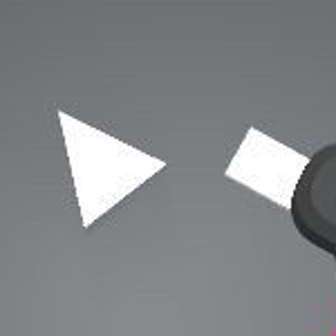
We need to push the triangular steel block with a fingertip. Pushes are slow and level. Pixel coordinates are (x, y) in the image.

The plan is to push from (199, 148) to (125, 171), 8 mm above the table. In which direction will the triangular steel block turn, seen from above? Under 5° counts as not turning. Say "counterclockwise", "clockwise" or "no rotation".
clockwise
